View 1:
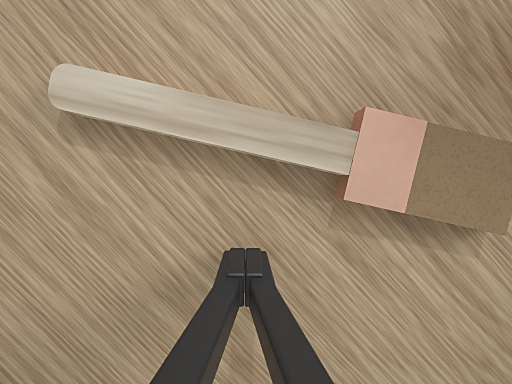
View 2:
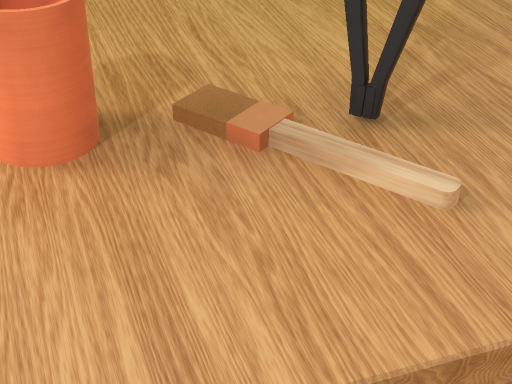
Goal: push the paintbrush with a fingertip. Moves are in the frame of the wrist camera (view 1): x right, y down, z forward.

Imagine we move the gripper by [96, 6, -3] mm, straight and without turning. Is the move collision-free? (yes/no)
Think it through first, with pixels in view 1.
Path of the gripper's tip: [245, 262] to [470, 279]
Height above the table: 5 mm to 11 mm
Nothing is in the way.
Answer: yes
